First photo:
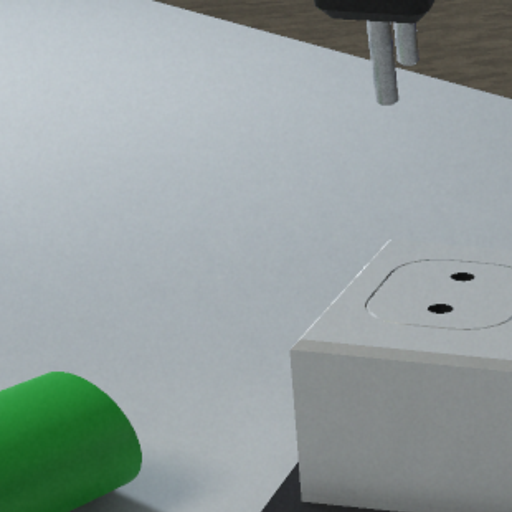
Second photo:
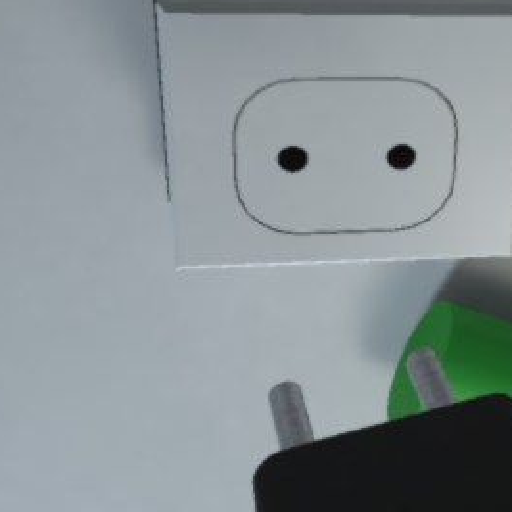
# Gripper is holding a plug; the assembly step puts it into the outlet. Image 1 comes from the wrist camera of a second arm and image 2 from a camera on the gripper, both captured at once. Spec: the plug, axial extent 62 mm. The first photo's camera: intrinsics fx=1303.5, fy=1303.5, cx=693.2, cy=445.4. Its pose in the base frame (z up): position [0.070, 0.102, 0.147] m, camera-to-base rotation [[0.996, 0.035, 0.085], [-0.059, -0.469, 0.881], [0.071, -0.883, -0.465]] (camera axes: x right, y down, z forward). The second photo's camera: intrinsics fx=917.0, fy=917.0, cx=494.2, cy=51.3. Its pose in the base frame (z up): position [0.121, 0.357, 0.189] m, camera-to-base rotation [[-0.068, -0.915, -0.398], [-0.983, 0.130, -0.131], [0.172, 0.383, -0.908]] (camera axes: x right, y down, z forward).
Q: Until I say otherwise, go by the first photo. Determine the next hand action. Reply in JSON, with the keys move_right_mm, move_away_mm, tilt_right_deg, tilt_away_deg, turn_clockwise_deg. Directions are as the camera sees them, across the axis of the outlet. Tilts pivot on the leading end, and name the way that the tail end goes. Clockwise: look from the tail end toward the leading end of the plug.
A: {"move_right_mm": 9.7, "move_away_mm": -2.8, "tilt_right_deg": 3, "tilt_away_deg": 11, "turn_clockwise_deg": 3}
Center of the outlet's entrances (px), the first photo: [451, 292]
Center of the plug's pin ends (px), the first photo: [398, 81]
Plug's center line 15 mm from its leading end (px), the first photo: [390, 6]
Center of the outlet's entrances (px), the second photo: [347, 157]
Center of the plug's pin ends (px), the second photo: [353, 374]
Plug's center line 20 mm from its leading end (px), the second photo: [392, 487]
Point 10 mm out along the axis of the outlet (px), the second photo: [349, 187]
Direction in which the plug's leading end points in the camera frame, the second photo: [-0.36, -0.38, 0.85]
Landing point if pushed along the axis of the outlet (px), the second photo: [346, 206]
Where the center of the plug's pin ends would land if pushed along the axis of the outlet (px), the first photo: [405, 287]
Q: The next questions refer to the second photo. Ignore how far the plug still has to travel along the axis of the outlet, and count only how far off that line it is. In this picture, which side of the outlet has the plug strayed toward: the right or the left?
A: It has strayed toward the left.
